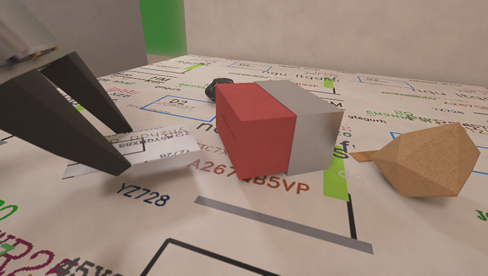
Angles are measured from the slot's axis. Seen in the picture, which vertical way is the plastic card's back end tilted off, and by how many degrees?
Down, 4°

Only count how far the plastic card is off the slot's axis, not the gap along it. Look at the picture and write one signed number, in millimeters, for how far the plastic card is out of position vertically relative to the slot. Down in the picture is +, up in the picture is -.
+5.4 mm

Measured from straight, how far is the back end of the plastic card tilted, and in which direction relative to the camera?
7°, toward the camera
